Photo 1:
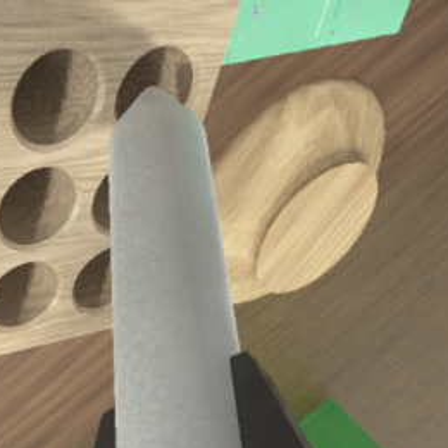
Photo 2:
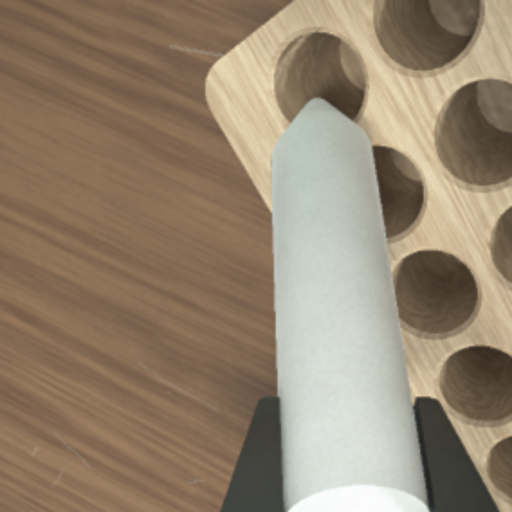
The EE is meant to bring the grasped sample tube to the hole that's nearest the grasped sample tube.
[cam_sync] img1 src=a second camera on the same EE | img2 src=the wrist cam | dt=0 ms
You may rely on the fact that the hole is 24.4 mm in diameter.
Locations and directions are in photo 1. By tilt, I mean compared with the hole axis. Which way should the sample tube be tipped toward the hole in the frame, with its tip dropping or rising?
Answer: dropping
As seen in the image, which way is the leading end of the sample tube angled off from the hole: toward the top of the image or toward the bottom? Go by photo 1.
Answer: top
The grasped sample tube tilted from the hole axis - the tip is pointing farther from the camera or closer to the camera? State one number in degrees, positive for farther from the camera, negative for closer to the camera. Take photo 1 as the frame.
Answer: 22
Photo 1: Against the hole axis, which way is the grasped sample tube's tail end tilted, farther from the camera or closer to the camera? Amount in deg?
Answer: 22° closer
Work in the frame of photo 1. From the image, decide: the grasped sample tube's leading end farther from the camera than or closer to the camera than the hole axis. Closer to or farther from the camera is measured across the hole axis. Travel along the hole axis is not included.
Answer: closer
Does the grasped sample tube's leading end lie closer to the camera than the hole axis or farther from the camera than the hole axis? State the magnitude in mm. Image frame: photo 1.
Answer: 4.5 mm closer
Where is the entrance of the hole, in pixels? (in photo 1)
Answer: (157, 95)
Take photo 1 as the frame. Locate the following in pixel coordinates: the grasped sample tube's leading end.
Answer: (152, 97)
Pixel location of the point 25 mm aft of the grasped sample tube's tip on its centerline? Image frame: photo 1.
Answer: (157, 156)
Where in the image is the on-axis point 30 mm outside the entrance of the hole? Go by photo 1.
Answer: (226, 152)
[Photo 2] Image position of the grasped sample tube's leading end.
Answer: (316, 109)
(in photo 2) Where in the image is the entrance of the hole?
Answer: (316, 87)
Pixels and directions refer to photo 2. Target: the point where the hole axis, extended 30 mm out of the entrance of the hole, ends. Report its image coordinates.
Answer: (269, 115)
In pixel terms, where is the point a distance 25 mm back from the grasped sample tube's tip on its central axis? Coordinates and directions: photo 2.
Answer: (322, 171)
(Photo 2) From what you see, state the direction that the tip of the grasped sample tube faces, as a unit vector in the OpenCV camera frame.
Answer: [0.00, -0.81, 0.59]
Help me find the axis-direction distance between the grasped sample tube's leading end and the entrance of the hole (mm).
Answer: 3.3
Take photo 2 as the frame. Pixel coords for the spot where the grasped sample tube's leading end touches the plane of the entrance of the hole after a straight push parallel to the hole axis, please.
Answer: (321, 106)
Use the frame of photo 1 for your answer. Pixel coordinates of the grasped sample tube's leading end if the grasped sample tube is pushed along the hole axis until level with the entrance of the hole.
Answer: (145, 91)
